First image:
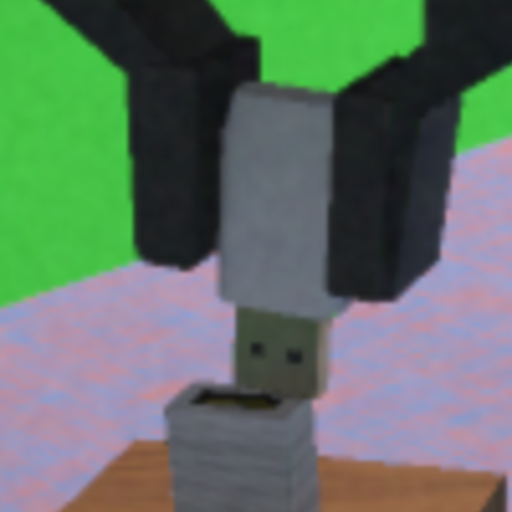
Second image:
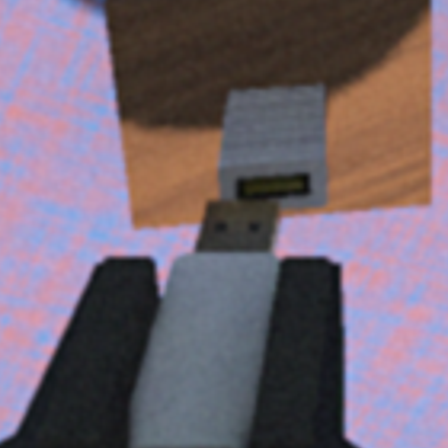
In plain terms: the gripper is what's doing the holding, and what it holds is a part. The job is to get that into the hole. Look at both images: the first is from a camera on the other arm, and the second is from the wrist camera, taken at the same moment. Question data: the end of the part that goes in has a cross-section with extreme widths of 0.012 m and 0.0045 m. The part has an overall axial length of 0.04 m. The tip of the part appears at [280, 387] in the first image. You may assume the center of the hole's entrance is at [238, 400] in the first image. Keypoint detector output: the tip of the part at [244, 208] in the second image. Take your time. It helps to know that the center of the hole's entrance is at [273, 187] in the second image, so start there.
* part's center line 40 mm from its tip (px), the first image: [293, 94]
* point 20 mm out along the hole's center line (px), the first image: [225, 256]
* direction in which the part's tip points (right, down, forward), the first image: [-0.04, 0.94, 0.33]
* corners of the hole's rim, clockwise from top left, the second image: [234, 178], [310, 172], [311, 195], [236, 201]
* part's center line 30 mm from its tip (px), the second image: [205, 386]
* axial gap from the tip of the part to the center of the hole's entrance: 0.8 mm
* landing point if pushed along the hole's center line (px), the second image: [245, 204]
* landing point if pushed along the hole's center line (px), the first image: [280, 393]
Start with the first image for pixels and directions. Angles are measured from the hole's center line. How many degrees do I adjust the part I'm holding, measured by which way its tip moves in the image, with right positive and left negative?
7°
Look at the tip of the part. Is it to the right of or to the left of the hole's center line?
right
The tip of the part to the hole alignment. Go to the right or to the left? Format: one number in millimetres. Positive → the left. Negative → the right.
5.6
